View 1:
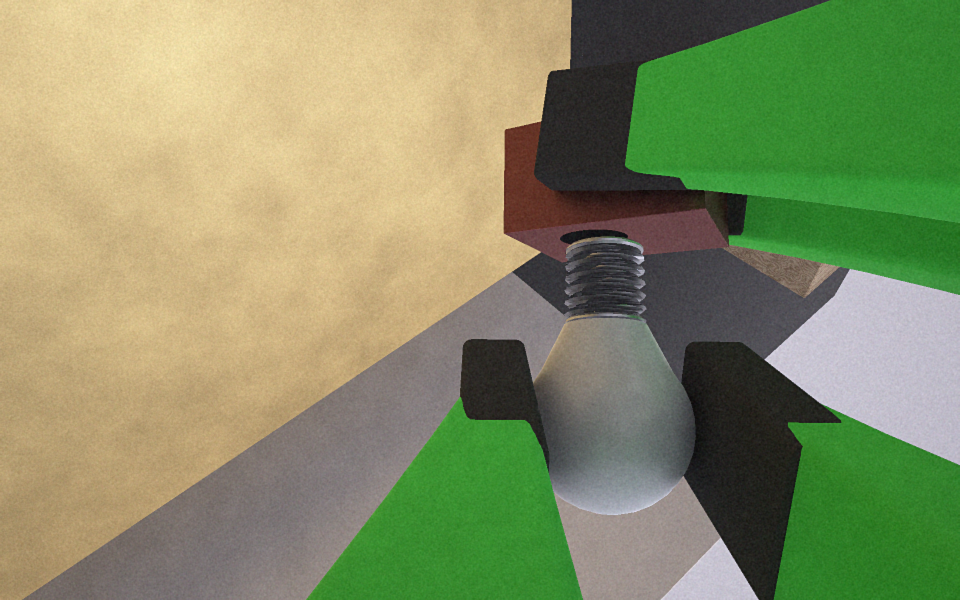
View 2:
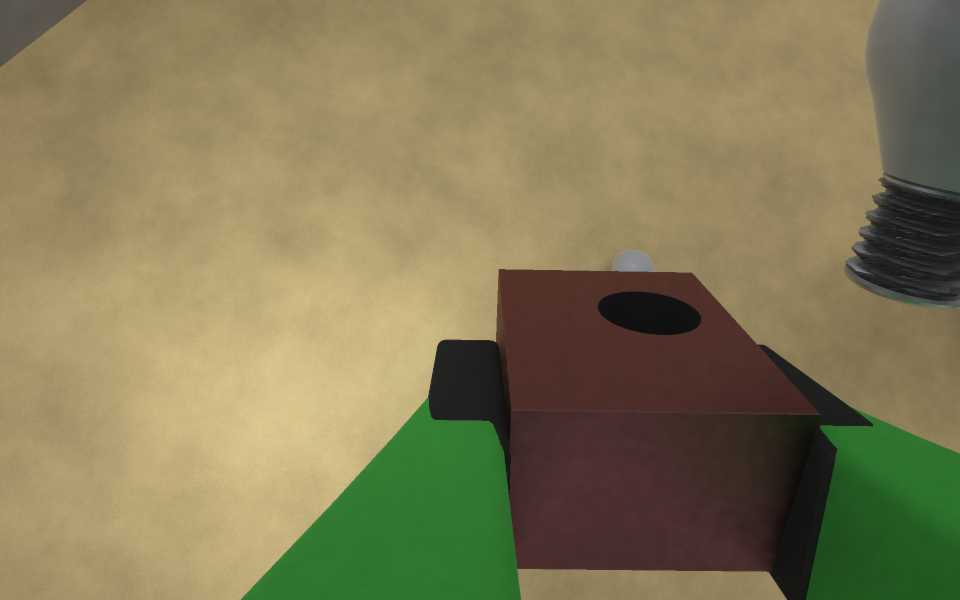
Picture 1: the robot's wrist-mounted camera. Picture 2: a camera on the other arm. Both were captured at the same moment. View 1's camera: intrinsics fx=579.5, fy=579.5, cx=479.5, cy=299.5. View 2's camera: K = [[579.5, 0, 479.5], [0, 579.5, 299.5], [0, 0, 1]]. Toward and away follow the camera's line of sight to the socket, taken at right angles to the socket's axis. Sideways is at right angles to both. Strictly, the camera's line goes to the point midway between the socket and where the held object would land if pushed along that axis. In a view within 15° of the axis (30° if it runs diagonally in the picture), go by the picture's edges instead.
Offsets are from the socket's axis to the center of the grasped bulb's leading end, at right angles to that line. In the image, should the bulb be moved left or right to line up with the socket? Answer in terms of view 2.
Left
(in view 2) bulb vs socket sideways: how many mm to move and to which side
26.1 mm, left
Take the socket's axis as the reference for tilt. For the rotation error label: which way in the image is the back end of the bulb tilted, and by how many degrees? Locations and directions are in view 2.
Right, 5°
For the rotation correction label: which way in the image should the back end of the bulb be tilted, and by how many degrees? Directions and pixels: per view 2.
Left, 5°
